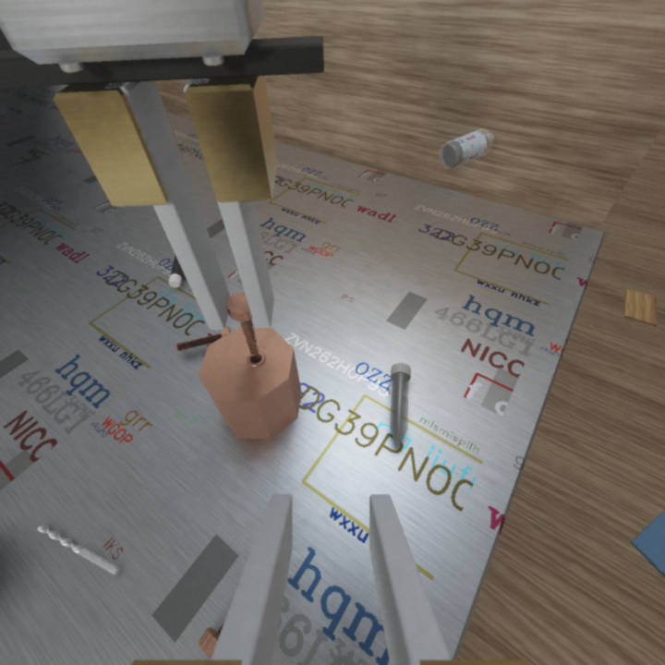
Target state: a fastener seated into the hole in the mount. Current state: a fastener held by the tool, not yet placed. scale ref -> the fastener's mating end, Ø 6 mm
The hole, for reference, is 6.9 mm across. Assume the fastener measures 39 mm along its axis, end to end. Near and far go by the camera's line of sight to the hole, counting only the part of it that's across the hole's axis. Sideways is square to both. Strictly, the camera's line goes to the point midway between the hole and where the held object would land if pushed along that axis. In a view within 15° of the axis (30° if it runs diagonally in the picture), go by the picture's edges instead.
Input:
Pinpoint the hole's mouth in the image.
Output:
[256, 358]
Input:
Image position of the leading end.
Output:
[253, 351]
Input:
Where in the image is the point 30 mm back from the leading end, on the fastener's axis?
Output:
[244, 315]
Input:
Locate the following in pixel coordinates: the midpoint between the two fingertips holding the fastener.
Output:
[243, 314]
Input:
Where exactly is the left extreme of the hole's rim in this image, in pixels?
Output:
[250, 360]
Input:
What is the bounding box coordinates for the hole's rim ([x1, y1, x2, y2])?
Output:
[249, 353, 262, 363]
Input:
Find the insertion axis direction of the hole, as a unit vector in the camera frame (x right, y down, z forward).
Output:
[0.03, 0.64, 0.77]
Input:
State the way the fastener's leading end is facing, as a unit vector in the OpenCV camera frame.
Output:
[-0.03, 0.63, 0.78]
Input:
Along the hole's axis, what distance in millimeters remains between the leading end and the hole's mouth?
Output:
3.6 mm
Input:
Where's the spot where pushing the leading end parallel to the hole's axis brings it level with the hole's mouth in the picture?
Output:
[254, 355]
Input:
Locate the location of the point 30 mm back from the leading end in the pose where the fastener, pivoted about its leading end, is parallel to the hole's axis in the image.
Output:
[240, 314]
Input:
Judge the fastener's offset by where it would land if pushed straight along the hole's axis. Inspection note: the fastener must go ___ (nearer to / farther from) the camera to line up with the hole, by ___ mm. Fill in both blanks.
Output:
Nearer to, 2.3 mm
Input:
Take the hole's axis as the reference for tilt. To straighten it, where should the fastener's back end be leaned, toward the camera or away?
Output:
It should be leaned away from the camera.
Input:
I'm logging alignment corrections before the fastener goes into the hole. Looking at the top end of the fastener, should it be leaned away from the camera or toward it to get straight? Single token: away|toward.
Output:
away
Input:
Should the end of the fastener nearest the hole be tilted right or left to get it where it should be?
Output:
right
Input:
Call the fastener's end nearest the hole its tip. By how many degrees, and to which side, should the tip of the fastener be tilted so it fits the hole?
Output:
3° to the right
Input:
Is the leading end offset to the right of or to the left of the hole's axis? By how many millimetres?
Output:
Left, 0.2 mm
